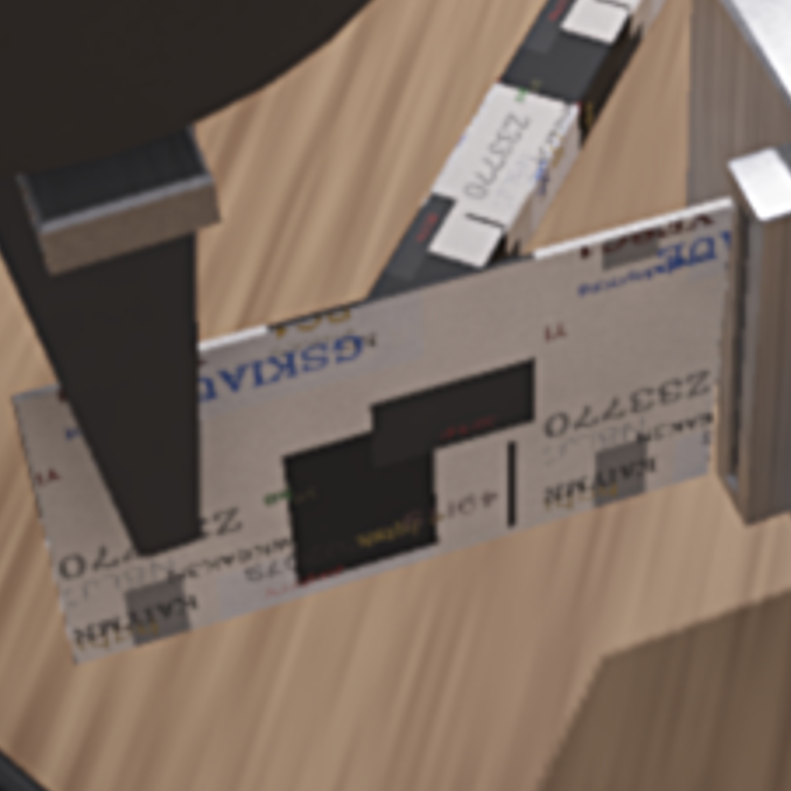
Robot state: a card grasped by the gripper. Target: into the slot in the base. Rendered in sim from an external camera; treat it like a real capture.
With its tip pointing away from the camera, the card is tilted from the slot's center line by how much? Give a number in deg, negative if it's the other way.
1
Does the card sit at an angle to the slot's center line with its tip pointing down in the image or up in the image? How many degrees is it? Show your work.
Tip at (719, 344)
50 mm back along its center line: (338, 454)
If it were straight, that would be at (342, 469)
The difference has a component of 15.5 px up in the image
At about 8.3 px/mm, that's 15.5 / 8.3 = 1.9 mm
Its back end leans asin(1.9 / 50) = 2° that way, so its tip points down in the image
Final answer: Down, 2 degrees
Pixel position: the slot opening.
(737, 356)
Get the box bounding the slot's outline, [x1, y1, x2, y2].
[728, 209, 747, 486]
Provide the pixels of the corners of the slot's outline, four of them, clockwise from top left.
(740, 209), (747, 221), (734, 486), (728, 474)
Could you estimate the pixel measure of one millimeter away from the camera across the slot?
2.2
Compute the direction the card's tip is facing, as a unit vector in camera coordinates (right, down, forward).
[0.94, -0.25, 0.24]
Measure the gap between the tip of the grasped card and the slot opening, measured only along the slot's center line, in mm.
2.1 mm
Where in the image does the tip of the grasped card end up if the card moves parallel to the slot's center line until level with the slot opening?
(734, 339)
